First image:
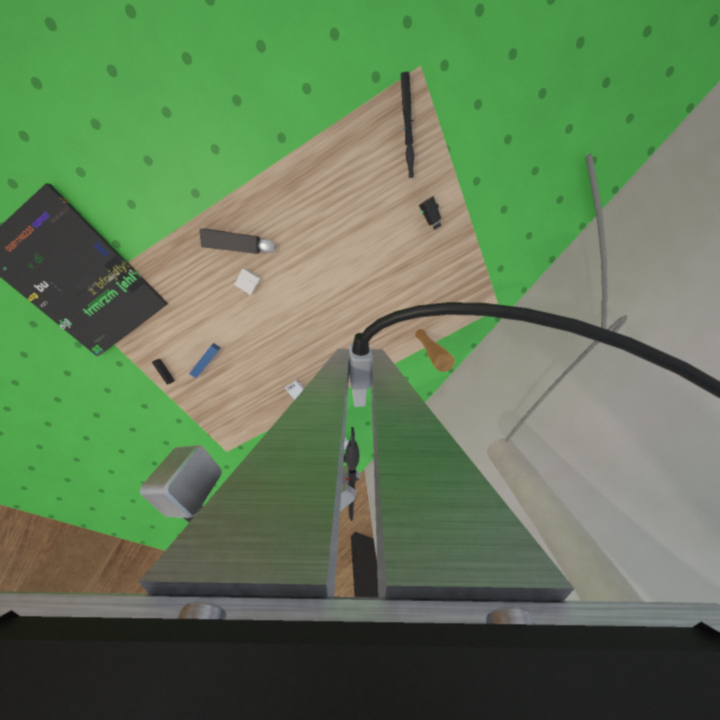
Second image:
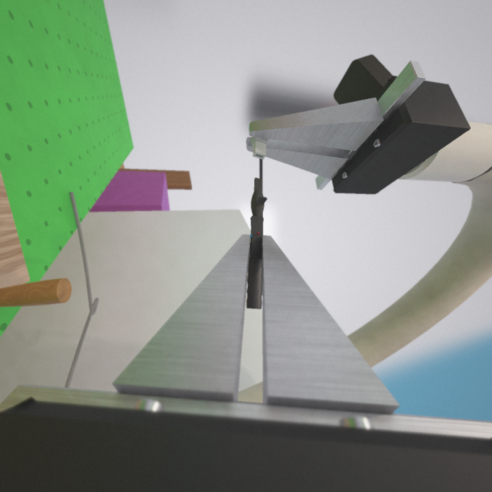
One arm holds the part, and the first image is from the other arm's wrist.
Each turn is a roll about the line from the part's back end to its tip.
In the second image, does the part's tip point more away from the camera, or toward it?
away
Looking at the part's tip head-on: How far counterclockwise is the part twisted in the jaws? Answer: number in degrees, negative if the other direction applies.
19
